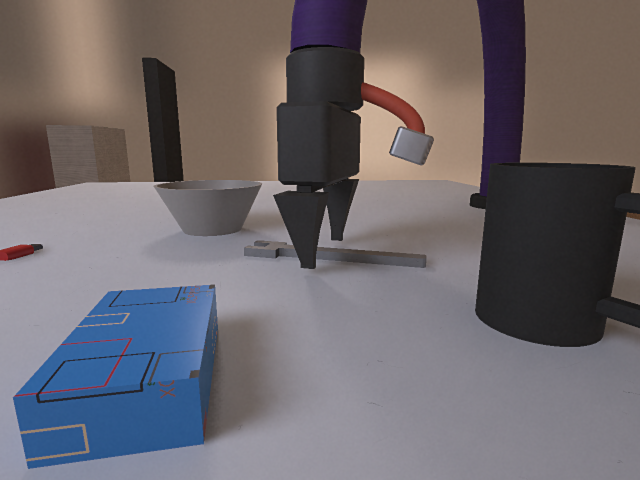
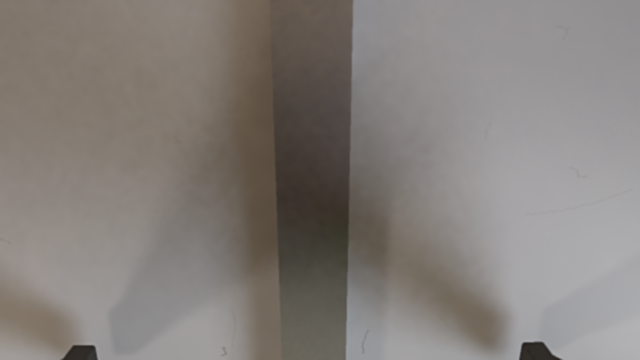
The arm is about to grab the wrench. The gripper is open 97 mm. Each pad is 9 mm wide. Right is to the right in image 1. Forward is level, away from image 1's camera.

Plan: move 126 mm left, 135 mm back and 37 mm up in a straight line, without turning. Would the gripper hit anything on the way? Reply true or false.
false
